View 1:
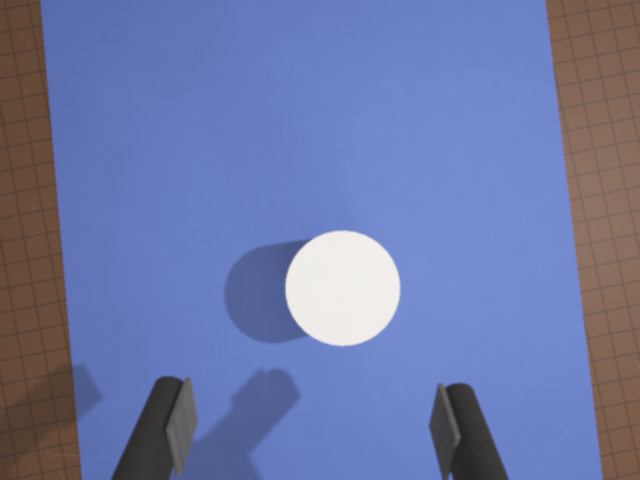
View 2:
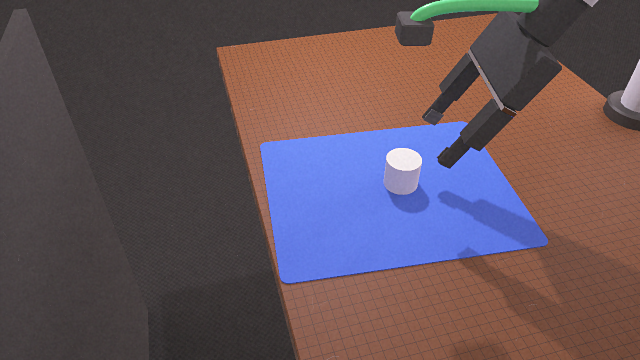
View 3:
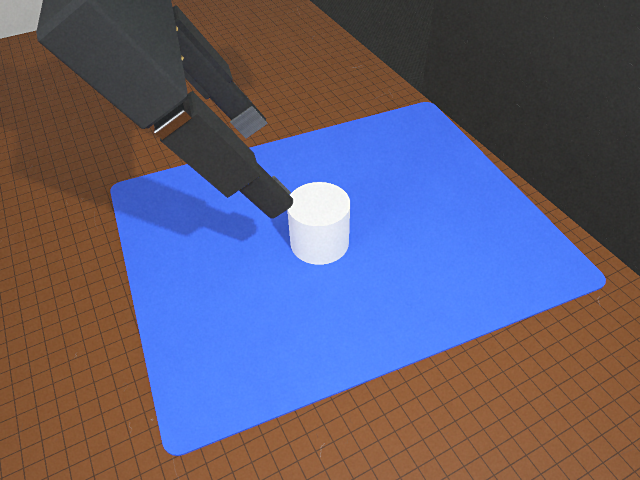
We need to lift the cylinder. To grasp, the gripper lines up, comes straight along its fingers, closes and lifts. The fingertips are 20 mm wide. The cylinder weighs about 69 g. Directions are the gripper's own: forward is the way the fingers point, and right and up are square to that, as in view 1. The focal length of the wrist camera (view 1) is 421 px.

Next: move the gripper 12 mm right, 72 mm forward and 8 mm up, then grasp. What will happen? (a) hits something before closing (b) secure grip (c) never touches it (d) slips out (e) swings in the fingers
b

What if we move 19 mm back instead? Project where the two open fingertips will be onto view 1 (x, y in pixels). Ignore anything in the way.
(177, 452) and (448, 459)

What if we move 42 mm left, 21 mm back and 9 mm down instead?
(34, 473) and (299, 479)
